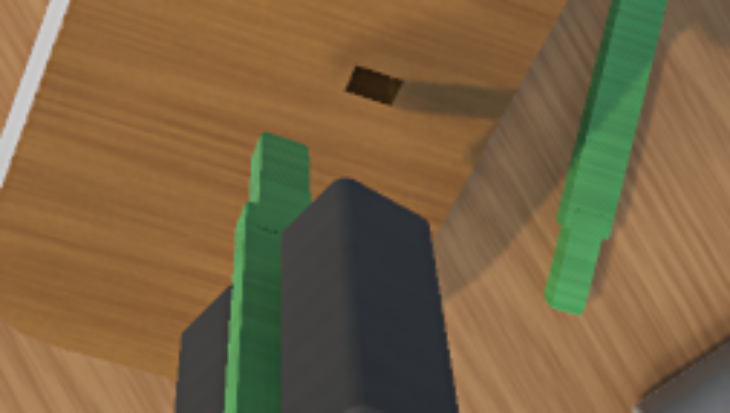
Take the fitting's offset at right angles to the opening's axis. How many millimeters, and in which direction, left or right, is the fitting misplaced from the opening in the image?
10 mm, left
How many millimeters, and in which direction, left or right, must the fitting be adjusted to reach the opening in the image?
10 mm, right
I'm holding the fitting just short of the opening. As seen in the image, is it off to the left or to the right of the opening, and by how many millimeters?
To the left, 10 mm
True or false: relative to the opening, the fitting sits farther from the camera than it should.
False
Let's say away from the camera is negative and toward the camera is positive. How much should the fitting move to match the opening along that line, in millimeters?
-2 mm
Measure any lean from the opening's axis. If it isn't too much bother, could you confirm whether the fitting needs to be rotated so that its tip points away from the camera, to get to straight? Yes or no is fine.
No
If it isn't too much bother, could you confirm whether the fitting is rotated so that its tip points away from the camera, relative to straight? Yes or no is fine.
Yes
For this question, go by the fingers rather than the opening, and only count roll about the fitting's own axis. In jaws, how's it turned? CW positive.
-16°
